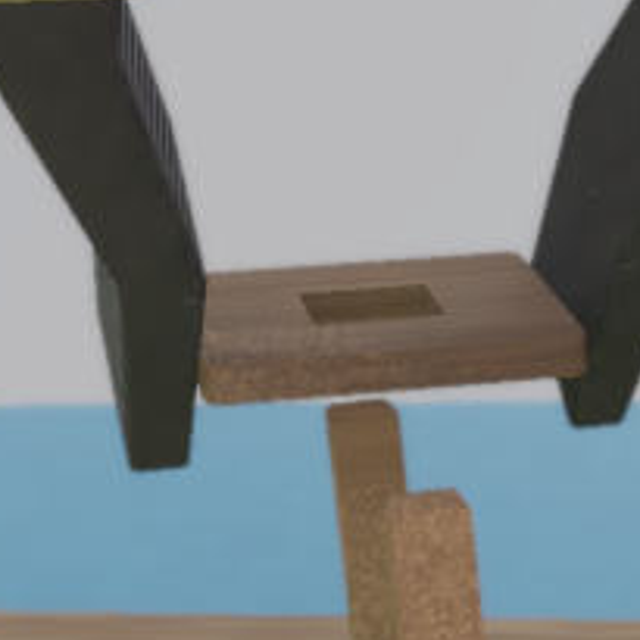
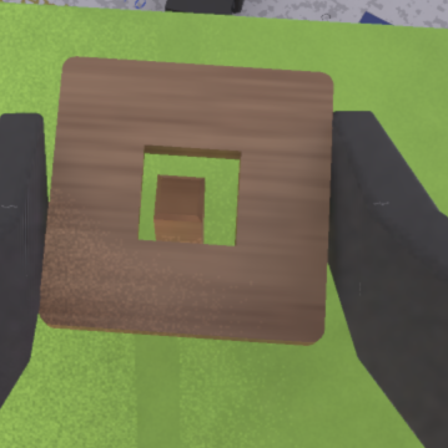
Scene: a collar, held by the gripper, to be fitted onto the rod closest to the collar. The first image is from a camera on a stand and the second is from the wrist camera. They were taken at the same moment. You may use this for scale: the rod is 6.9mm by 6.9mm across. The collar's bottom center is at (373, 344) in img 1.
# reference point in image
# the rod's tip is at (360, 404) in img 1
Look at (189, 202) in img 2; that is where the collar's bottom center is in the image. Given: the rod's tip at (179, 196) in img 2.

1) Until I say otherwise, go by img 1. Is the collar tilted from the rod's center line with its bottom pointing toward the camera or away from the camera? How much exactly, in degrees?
away, 6°

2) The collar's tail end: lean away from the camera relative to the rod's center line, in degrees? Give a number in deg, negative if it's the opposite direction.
-6

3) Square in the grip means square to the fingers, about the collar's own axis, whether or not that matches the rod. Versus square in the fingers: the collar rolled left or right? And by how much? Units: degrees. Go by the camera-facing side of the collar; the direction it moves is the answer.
left, 5°

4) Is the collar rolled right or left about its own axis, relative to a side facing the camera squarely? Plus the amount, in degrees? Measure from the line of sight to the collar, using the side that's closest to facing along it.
right, 7°

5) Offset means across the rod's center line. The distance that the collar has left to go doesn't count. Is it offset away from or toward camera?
Toward

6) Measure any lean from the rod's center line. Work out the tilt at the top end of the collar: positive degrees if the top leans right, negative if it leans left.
+3°

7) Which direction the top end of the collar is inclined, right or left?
It is inclined to the right.

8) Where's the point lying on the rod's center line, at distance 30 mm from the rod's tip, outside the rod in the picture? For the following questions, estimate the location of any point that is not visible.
(326, 110)

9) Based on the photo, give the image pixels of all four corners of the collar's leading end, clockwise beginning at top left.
(172, 313), (520, 288), (590, 376), (204, 408)

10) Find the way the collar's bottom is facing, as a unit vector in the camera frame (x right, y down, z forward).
[0.00, 0.93, 0.36]

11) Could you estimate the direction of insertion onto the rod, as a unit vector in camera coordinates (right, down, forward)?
[0.06, 0.96, 0.28]

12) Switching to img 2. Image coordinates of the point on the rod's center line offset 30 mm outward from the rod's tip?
(175, 105)

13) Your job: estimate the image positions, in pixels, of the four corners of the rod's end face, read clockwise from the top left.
(162, 177), (199, 180), (197, 215), (158, 213)

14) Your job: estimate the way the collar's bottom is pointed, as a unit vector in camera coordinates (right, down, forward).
[0.00, 0.22, 0.98]

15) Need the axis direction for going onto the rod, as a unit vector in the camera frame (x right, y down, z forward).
[0.03, 0.33, 0.94]

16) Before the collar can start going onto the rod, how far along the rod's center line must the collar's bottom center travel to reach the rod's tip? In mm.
6.6 mm

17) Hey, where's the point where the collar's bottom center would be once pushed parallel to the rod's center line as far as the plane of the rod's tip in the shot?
(189, 218)

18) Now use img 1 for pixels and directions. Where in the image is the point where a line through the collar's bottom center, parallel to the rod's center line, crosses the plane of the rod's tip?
(380, 408)
